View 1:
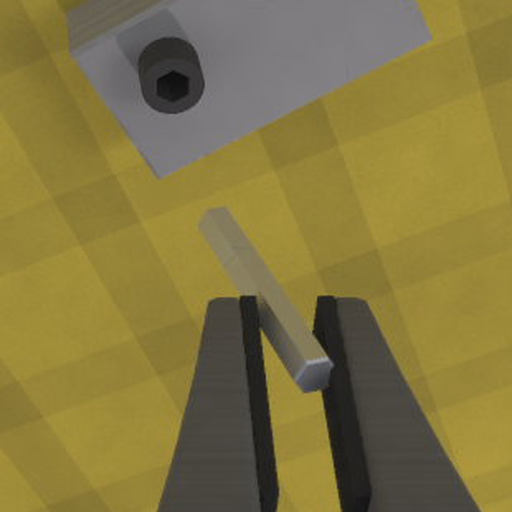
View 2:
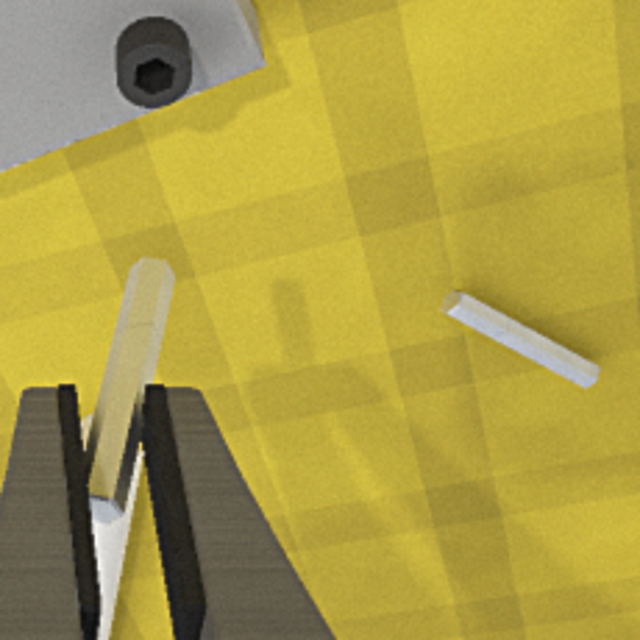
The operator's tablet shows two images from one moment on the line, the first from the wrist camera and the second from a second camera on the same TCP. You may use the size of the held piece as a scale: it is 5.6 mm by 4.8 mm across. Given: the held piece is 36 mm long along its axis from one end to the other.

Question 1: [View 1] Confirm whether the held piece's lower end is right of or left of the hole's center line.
Right

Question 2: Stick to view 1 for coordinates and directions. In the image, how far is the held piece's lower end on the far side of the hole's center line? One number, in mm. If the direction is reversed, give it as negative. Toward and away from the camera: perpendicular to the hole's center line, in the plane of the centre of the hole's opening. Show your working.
View 1: tip at (215,221), hole at (173,86)
View 2: tip at (153,270), hole at (154,76)
Let g be the gap along the axis, d the offset away from view 1's camera, and s the offset to the right in view 1
s ≈ 1.8 mm
In view 1 it looks 19.7 mm out along the axis: 0.51 g + 0.86 d - 0.01 s = 19.7
In view 2 it looks 23.3 mm out along the axis: 0.53 g - 0.85 d + 0.04 s = 23.3
Solving: g = 41.3 mm, d = -1.6 mm
Answer: -1.6

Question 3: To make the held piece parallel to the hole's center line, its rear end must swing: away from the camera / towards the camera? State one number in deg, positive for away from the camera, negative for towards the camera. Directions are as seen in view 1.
3

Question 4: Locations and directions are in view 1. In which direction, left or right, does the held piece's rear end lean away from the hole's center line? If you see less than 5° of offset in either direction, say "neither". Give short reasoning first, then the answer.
Tip at (215,221)
30 mm back along its center line: (297,347)
If it were straight, that would be at (250,371)
The difference has a component of 51.2 px right
At about 8.41 px/mm, that's 51.2 / 8.41 = 6.1 mm
Its rear end leans asin(6.1 / 30) = 12° that way, so its tip points left
Answer: Right
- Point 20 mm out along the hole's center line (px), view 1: (186,151)
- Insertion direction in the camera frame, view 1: [-0.09, -0.61, 0.79]
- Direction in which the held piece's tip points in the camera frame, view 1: [-0.27, -0.50, 0.82]
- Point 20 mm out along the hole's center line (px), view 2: (159,157)
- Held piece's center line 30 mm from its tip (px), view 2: (107,466)
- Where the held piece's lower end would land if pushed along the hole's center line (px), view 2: (143,87)
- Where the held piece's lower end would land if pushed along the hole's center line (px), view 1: (181,76)
